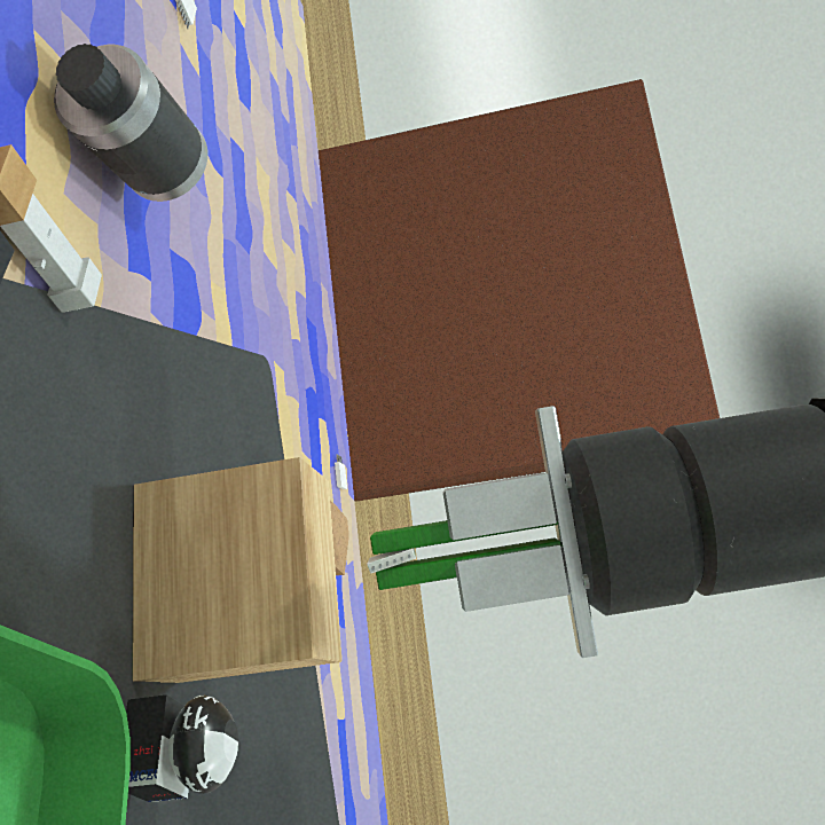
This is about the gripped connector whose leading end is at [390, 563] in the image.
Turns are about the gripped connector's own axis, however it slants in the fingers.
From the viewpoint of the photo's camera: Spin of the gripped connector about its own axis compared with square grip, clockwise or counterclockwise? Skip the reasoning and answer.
Counterclockwise

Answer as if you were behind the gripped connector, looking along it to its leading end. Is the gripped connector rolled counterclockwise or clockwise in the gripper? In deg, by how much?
9° clockwise

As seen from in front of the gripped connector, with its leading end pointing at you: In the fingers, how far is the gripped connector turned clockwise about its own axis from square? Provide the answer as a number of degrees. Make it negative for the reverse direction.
-9
